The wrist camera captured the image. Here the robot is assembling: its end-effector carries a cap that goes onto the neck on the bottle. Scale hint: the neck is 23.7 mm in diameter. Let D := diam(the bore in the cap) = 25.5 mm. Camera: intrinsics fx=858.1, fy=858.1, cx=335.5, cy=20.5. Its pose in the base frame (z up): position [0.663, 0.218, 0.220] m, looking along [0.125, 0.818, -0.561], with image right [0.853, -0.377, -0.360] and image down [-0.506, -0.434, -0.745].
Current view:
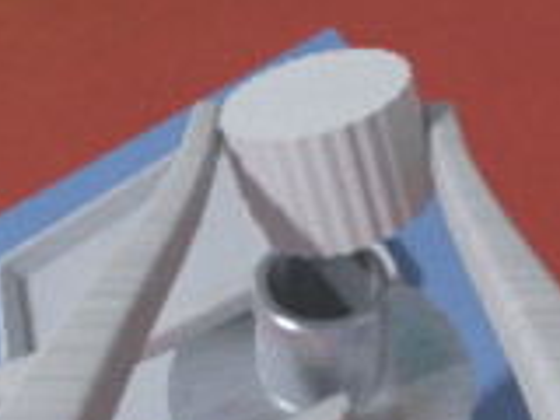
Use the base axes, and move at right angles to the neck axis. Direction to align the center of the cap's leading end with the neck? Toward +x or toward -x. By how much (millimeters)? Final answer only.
-x, 3.2 mm
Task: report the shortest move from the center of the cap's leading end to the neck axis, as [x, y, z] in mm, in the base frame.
[-3.2, 0.7, 1.4]
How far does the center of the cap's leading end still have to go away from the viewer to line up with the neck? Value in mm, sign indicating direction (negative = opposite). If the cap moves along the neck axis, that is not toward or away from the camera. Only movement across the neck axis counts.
-0.7
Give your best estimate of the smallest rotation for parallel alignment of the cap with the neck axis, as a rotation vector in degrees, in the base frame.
[12, 10, -5]
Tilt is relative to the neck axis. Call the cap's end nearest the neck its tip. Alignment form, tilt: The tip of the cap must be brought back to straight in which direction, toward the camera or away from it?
The tip must be brought back 8° away from the camera.
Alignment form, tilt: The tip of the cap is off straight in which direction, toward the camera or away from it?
The tip is off straight by 8° toward the camera.
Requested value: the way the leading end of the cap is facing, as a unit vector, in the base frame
[-0.22, -0.22, -0.95]
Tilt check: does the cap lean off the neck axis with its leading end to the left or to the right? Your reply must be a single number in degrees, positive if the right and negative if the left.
14
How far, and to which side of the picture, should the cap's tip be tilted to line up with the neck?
14° to the left
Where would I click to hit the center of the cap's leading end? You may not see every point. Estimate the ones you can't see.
(343, 198)
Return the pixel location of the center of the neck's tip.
(321, 277)
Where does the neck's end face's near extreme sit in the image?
(320, 329)
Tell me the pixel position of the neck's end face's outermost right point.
(387, 278)
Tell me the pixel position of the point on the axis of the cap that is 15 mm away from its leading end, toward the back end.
(321, 118)
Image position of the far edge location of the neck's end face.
(322, 232)
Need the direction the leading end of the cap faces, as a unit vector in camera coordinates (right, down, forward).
[0.24, 0.92, 0.32]
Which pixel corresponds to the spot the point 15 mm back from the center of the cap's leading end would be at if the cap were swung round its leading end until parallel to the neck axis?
(344, 122)
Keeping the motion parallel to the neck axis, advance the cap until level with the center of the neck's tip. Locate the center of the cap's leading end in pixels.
(342, 274)
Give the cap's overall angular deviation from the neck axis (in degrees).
17°
